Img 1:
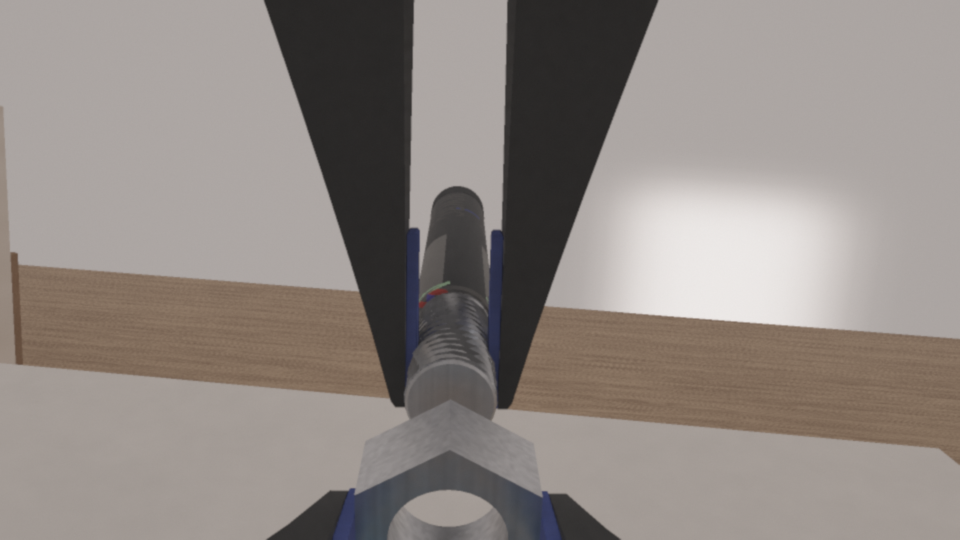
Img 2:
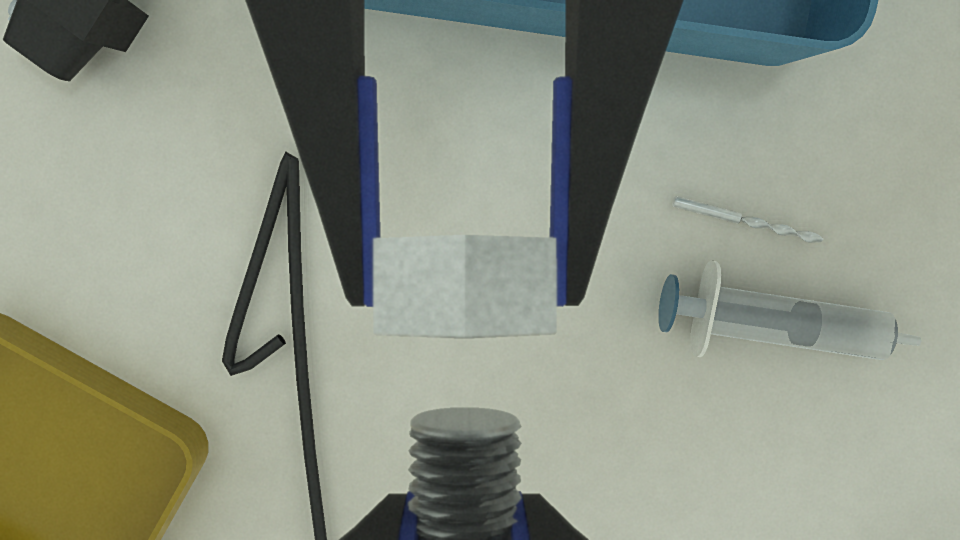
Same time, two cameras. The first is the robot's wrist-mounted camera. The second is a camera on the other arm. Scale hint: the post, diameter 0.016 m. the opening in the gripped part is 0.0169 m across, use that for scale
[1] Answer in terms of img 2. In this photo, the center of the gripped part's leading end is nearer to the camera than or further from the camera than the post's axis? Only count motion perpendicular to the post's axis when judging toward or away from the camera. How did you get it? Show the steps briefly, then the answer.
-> Img 2: leading end at [465, 331], post at [465, 418]
Img 1: leading end at [448, 482], post at [450, 403]
Let g be the gap along the axis, d the offset away from img 2's camera, and s the offset to the right in img 2
s ≈ 0.0 mm
In img 2 it looks 12.7 mm out along the axis: 0.97 g + 0.22 d = 12.7
In img 1 it looks 12.0 mm out along the axis: 0.45 g + 0.89 d + 0.01 s = 12.0
Solving: g = 11.3 mm, d = 7.8 mm
Final answer: further
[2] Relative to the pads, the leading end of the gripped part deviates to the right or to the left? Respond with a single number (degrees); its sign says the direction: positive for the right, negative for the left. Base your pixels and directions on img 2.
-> 0
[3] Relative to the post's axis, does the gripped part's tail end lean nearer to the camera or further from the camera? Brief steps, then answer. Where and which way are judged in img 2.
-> If it were straight, the gripped part would be seen about 83° from end-on
It's seen about 86° from end-on
Its tail end leans 86 - 83 = 3° further from the camera, so its leading end points nearer to the camera
Final answer: further
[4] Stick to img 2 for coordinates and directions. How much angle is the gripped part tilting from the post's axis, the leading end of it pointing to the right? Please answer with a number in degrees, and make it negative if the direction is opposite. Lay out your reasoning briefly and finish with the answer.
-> Leading end at [465, 331]
10 mm back along its center line: [465, 265]
If it were straight, that would be at [465, 265]
The difference has a component of 0.6 px to the left
At about 6.69 px/mm, that's 0.6 / 6.69 = 0.1 mm
Its tail end leans asin(0.1 / 10) = 1° that way, so its leading end points to the right
Final answer: 1
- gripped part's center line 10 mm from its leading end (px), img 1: [448, 524]
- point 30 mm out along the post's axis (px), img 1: [447, 510]
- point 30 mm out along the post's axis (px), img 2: [466, 203]
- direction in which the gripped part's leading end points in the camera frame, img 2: [0.00, 1.00, -0.02]
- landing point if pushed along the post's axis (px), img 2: [464, 406]
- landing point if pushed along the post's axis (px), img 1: [450, 445]
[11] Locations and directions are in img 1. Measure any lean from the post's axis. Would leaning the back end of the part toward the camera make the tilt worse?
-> No
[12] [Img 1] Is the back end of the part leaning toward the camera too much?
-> No
